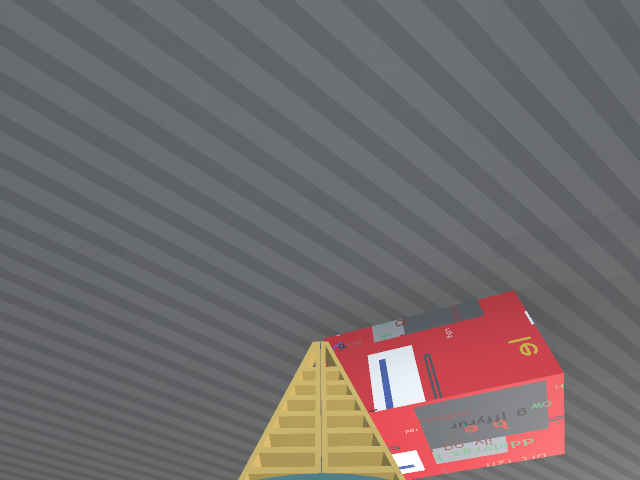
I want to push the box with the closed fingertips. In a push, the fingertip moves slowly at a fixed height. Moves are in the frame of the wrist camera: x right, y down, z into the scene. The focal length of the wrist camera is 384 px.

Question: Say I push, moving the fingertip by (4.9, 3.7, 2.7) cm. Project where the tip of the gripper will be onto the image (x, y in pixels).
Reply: (432, 416)

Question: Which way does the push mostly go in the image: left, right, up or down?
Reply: right

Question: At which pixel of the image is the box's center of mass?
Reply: (437, 393)

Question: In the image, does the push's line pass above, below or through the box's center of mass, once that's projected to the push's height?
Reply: Through it

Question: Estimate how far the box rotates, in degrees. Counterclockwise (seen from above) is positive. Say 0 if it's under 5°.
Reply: 0
